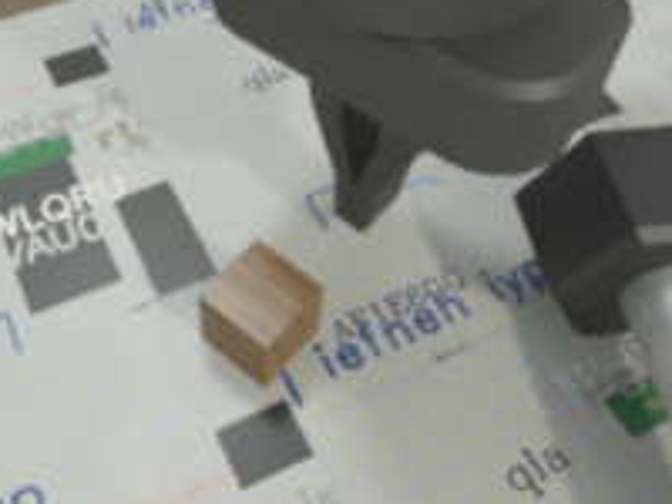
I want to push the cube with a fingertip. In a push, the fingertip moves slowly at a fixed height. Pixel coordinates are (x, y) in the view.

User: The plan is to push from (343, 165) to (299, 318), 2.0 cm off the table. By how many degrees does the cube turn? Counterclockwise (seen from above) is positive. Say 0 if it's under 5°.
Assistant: -26
